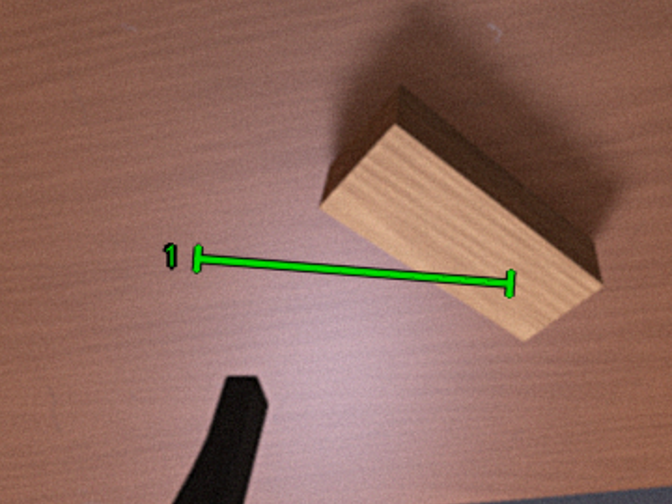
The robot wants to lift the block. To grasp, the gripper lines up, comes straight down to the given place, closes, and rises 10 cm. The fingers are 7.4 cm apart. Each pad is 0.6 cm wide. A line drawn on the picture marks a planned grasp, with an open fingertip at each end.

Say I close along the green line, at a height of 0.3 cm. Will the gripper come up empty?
Yes.
